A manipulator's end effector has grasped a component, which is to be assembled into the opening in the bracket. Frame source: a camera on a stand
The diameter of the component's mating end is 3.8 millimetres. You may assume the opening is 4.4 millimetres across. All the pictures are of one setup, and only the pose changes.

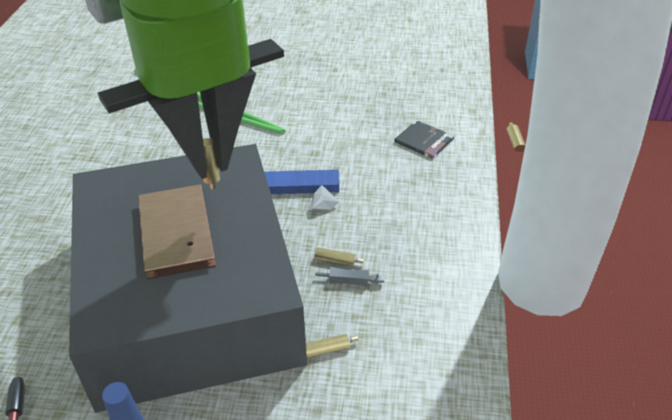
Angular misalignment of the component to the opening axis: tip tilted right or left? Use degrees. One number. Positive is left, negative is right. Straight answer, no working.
0

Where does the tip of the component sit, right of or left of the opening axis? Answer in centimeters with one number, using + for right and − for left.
2.35

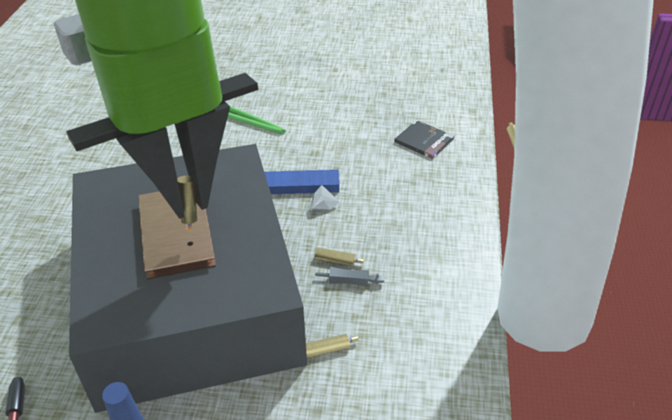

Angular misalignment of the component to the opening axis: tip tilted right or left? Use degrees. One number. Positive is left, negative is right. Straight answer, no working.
6

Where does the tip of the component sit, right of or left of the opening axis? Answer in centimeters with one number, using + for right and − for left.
0.16

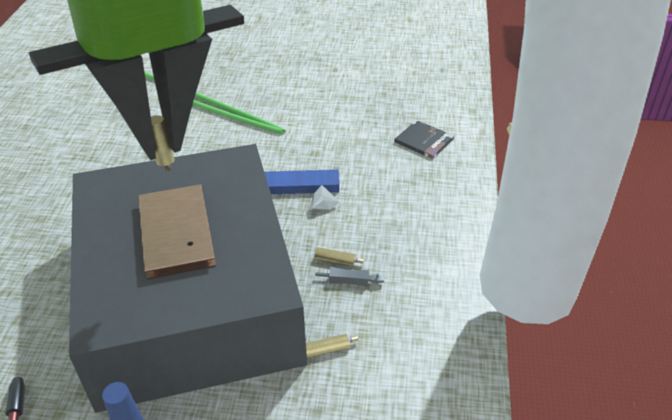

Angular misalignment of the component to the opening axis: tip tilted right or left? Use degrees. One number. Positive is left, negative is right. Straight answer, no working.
-2

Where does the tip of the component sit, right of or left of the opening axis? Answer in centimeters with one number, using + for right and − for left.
-0.38

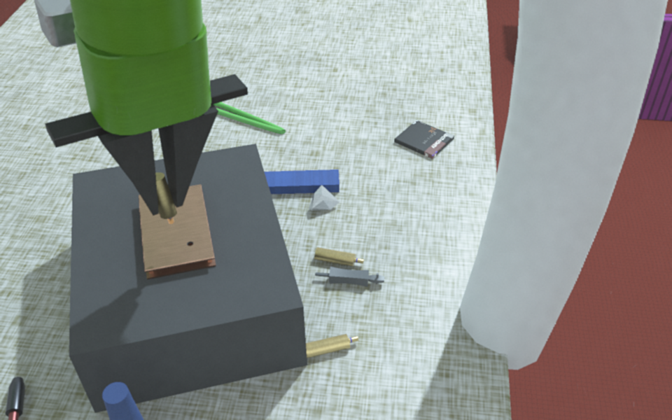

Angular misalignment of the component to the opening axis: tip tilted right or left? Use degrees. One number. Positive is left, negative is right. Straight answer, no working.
-5

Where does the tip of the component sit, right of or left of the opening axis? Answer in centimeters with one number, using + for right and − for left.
-0.92

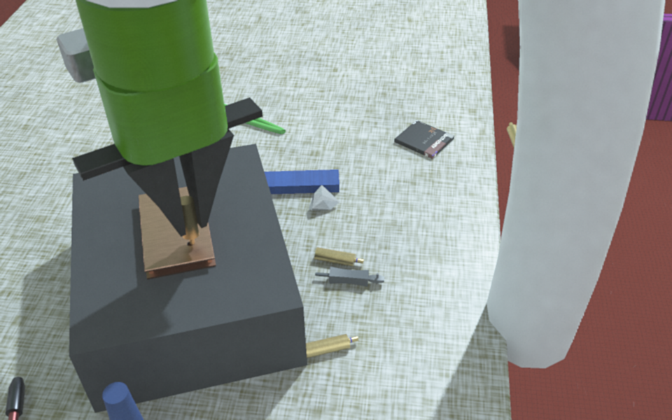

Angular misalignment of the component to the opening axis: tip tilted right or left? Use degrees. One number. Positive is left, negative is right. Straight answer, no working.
1

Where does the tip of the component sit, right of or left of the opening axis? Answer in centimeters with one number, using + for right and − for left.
0.16

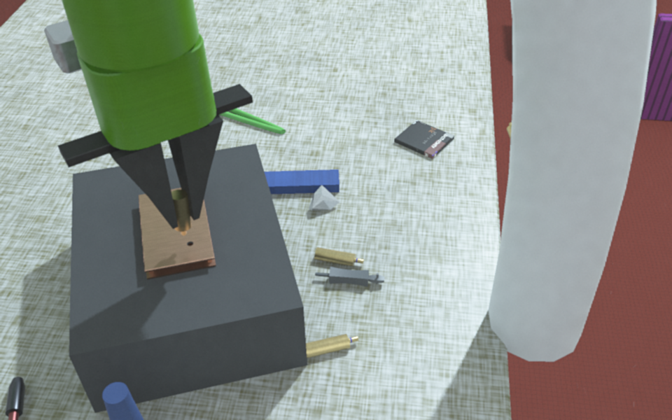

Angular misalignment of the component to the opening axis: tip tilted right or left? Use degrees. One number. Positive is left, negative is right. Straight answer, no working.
3

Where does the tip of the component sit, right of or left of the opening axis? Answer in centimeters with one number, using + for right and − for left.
-0.28

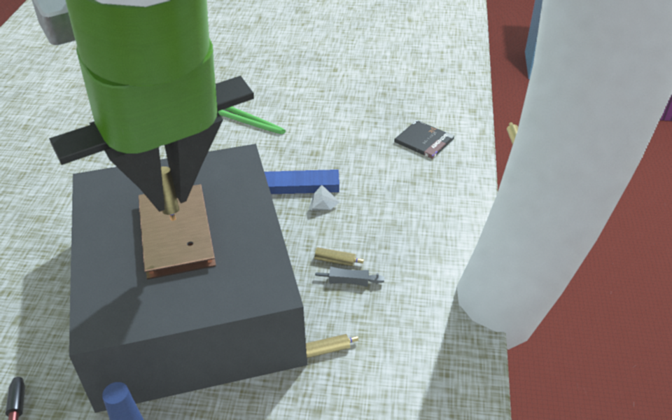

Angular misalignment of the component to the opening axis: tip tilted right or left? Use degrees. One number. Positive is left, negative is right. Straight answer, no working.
-1

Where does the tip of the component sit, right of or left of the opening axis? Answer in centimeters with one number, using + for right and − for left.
-0.76

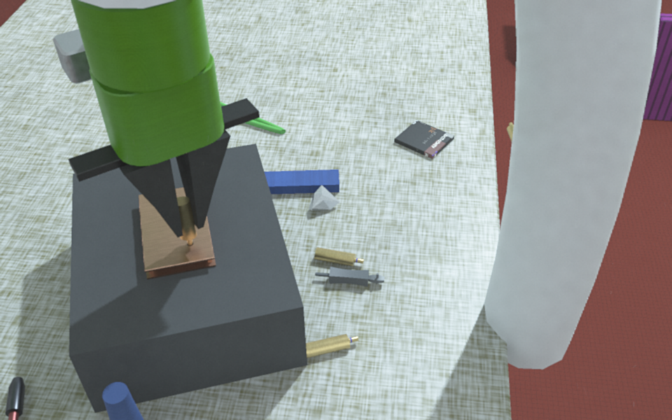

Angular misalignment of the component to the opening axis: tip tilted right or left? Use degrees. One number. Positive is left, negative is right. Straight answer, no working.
0

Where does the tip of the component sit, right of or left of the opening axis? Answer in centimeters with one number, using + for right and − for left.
0.00
